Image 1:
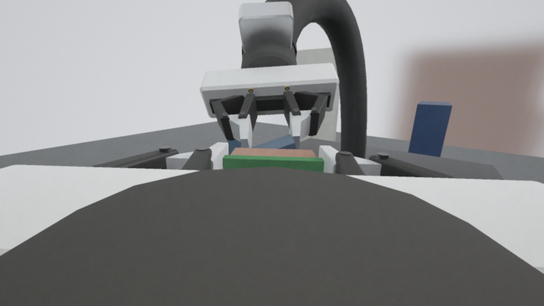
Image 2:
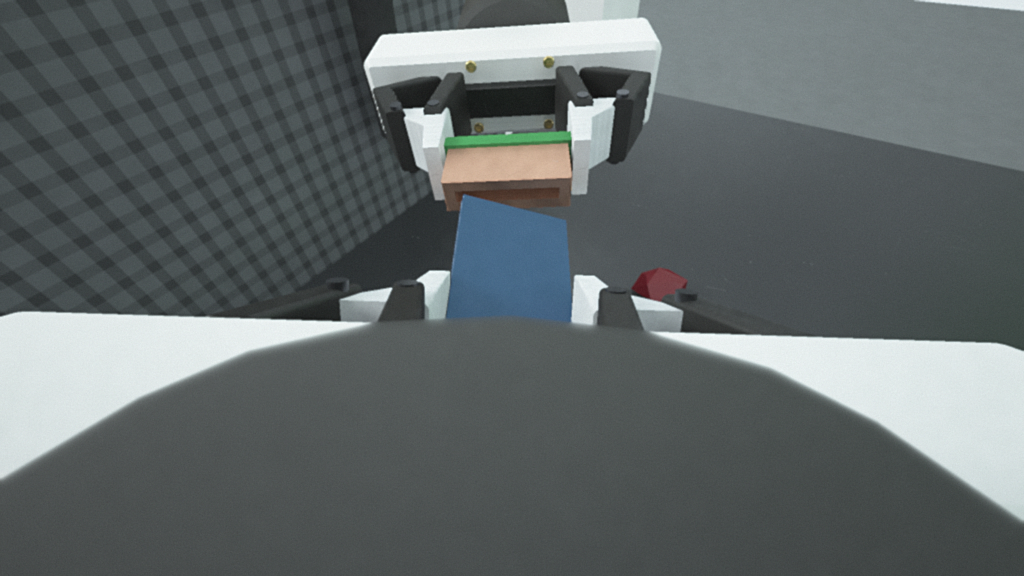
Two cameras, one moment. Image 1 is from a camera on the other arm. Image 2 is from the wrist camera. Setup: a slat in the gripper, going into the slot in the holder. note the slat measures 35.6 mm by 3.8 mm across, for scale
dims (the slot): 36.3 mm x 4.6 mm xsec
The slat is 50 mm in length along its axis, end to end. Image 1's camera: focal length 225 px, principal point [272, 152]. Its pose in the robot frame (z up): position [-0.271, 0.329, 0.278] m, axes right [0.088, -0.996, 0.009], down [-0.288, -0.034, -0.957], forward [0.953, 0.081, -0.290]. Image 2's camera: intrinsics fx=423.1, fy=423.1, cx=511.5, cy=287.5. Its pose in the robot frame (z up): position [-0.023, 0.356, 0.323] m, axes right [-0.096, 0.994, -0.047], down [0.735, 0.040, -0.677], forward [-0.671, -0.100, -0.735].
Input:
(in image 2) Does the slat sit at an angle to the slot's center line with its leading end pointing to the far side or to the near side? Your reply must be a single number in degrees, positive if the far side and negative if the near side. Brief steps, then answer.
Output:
Leading end at [514, 211]
30 mm back along its center line: [512, 282]
If it were straight, that would be at [512, 277]
The difference has a component of 5.1 px to the far side
At about 2.31 px/mm, that's 5.1 / 2.31 = 2.2 mm
Its back end leans asin(2.2 / 30) = 4° that way, so its leading end points to the near side
Answer: -4
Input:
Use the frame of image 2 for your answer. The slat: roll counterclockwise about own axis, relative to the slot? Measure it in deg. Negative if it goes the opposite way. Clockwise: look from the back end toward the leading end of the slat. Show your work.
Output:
Across its leading end, its midline runs from [462, 198] to [563, 223]
Matched to the slot, that would run from [462, 212] to [568, 209]
So it's rolled about 21° clockwise
Answer: -21
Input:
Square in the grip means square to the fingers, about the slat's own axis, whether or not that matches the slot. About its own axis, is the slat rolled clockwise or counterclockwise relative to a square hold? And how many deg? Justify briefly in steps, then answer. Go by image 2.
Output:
Across its leading end, its midline runs from [462, 198] to [563, 223]
Square in the fingers, that would run from [461, 209] to [567, 213]
So it's rolled about 16° clockwise
Answer: 16° clockwise
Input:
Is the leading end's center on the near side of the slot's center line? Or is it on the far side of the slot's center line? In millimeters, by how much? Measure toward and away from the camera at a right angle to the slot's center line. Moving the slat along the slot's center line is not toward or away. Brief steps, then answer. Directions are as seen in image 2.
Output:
Image 2: leading end at [514, 211], slot at [507, 194]
Image 1: leading end at [269, 154], slot at [273, 159]
Let g be the gap along the axis, d the offset away from image 2's camera, and s the offset to the right in image 2
s ≈ 2.8 mm
In image 2 it looks 5.2 mm out along the axis: 0.6 g + 0.8 d - 0.01 s = 5.2
In image 1 it looks 2.7 mm out along the axis: 0.29 g - 0.95 d - 0.09 s = 2.7
Solving: g = 9.1 mm, d = -0.3 mm
Answer: 0.3 mm to the near side
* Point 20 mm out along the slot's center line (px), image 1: [273, 150]
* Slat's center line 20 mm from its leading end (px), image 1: [269, 149]
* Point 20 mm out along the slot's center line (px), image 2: [505, 233]
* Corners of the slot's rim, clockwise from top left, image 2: [454, 191], [559, 187], [559, 198], [456, 202]
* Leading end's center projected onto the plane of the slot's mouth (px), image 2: [515, 194]
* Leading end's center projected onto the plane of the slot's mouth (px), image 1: [268, 158]
